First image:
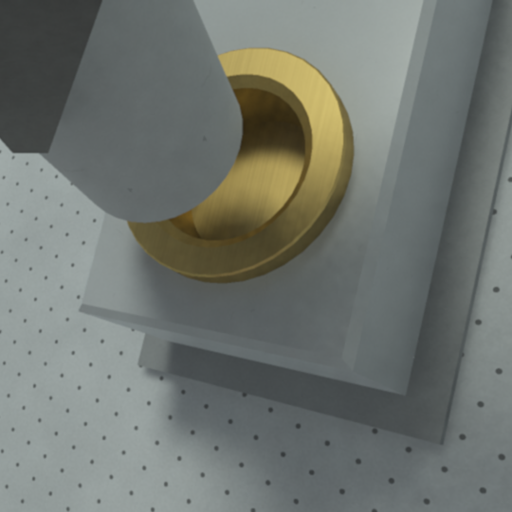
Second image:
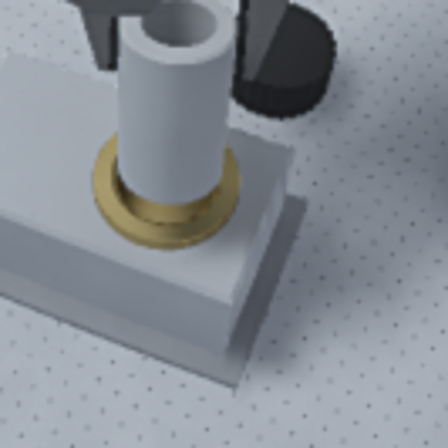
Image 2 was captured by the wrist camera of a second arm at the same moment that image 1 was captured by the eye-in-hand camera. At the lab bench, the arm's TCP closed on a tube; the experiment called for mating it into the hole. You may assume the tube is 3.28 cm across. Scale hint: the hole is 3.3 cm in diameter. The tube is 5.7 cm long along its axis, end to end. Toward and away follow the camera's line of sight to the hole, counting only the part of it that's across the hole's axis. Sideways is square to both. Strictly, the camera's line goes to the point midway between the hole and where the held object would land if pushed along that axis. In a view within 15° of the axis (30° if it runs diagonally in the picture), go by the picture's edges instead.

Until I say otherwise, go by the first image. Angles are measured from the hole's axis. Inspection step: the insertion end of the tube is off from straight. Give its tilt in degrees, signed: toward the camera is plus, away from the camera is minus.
-7°
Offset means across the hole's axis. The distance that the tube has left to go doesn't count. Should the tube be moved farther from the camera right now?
No
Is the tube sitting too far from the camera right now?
Yes
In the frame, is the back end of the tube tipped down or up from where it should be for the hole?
up
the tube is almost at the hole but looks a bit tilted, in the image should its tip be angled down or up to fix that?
its tip should be angled up.
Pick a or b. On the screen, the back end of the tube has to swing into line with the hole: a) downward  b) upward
a
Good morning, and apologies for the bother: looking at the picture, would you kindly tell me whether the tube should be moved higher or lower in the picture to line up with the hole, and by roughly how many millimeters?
Higher, by 5.1 mm
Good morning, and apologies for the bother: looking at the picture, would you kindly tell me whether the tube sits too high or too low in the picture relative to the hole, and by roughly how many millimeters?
Too low, by 5.1 mm
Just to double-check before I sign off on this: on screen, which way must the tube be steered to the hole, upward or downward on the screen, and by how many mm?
Upward, 5.1 mm
